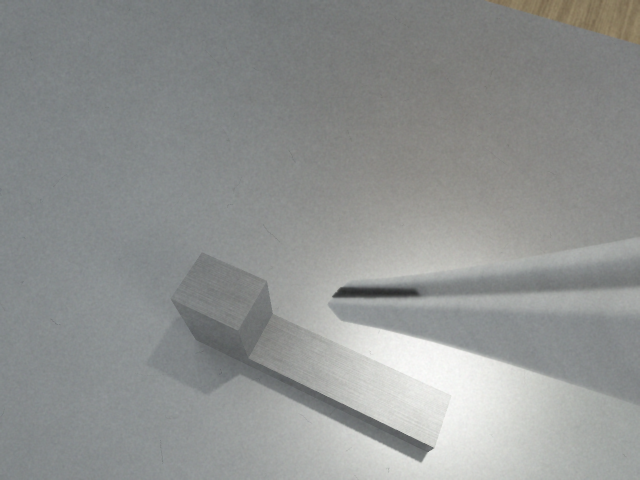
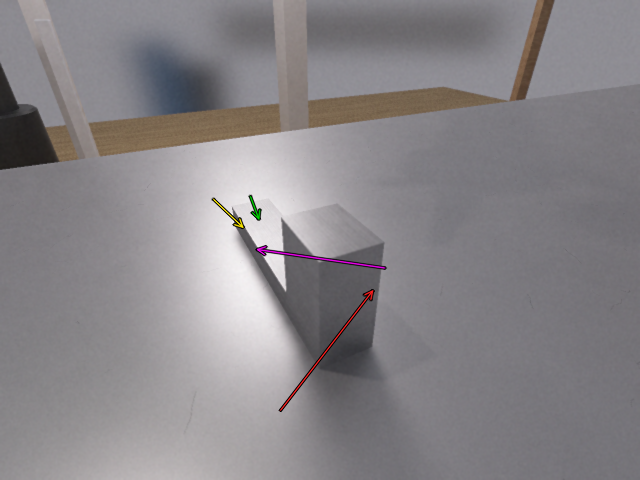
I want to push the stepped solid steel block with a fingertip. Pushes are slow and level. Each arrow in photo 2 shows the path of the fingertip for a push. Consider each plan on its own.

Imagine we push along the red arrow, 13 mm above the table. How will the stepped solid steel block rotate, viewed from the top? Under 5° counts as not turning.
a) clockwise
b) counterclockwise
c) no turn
b

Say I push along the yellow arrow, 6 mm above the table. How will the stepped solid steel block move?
It slides along with almost no turn.

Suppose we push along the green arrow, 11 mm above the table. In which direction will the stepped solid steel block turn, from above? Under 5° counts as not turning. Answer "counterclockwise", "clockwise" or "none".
none
